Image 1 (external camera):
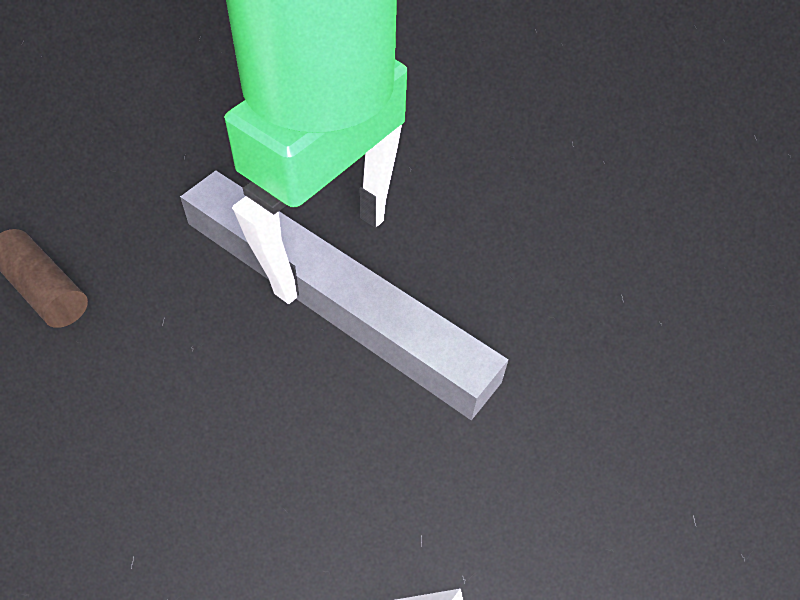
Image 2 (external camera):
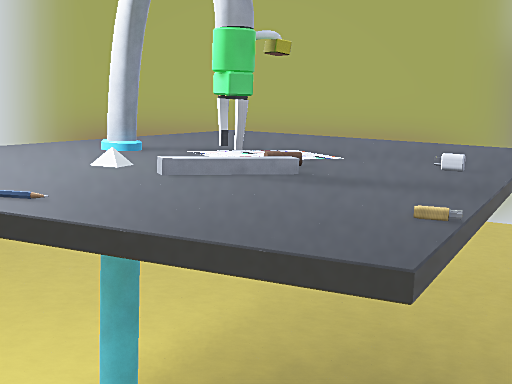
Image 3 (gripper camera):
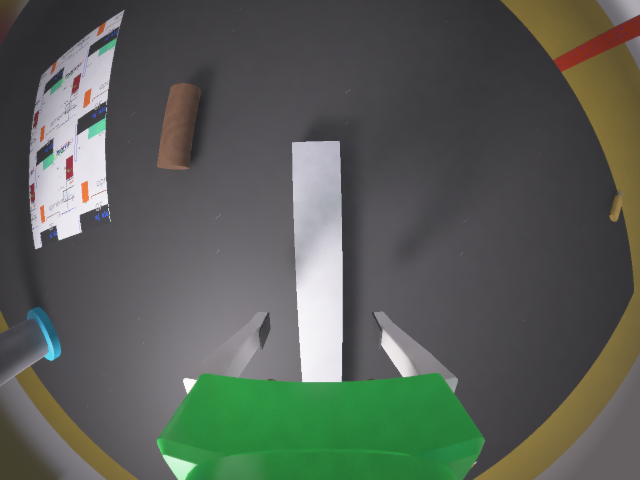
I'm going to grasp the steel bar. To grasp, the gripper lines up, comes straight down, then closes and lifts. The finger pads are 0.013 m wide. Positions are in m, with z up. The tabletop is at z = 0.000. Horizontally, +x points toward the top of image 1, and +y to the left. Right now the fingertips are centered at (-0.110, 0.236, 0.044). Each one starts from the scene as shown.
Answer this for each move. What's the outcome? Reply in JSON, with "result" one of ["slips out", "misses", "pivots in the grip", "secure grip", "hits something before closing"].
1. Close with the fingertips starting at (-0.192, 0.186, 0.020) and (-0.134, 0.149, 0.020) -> {"result": "pivots in the grip"}
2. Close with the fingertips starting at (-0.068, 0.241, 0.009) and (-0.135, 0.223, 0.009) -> {"result": "hits something before closing"}
